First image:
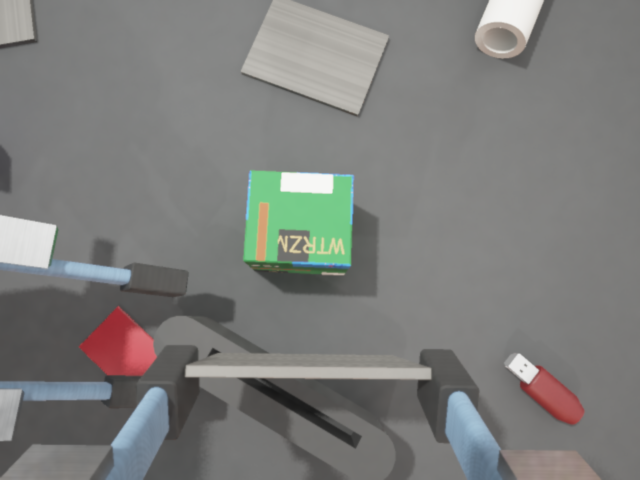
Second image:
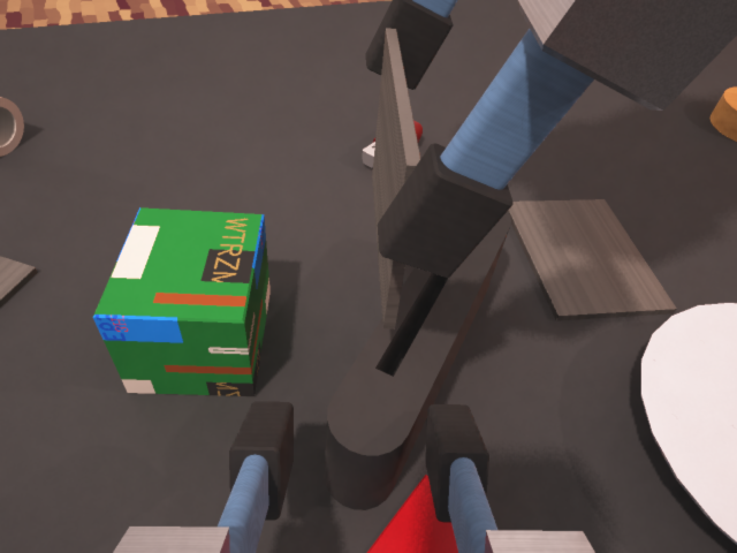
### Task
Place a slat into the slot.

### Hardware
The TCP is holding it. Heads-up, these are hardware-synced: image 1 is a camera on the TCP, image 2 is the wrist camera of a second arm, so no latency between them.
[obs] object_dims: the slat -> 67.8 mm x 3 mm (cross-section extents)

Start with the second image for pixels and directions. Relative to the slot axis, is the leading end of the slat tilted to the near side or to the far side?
near side
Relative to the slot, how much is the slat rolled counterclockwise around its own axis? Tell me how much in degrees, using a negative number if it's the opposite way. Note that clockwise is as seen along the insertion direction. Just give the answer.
29
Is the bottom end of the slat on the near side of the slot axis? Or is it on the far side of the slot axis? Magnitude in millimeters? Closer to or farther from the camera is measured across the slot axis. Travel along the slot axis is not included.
far side, 5.4 mm
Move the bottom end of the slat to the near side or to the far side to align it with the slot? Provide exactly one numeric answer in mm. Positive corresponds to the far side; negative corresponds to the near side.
-5.4
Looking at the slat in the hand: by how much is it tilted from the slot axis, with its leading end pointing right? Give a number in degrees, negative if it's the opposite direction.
1
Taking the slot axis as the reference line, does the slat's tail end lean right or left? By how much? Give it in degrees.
left, 1 deg
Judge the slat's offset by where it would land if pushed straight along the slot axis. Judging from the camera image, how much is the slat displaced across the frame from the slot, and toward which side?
18.0 mm toward the left
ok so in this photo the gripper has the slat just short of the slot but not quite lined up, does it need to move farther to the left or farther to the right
farther to the right
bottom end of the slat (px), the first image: (306, 358)
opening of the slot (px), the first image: (283, 397)
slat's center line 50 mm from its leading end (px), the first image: (310, 372)
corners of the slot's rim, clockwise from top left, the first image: (212, 347), (362, 436), (355, 448), (205, 359)
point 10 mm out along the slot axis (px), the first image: (281, 401)
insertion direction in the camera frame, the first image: [-0.02, 0.17, 0.98]
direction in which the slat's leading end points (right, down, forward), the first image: [-0.06, 0.18, 0.98]
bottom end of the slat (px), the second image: (381, 242)
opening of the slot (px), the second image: (433, 287)
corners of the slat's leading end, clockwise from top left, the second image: (372, 176), (380, 177), (394, 329), (383, 329)
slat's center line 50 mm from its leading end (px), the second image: (400, 86)
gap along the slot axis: 9.8 mm
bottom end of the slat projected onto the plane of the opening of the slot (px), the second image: (378, 264)
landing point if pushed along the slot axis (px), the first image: (306, 356)
